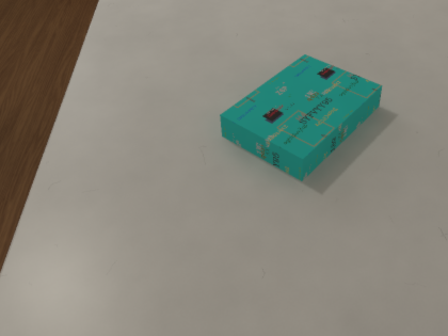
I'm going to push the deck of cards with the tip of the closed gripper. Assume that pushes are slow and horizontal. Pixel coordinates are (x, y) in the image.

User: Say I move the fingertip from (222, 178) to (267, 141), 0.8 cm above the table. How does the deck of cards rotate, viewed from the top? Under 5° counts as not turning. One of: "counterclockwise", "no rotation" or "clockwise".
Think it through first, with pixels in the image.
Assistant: In the image, it goes mostly right.
The center of mass is at (303, 110).
The push's line passes through the center of mass.
Pushing right, through the center of mass, slides it with almost no turn.
Answer: no rotation
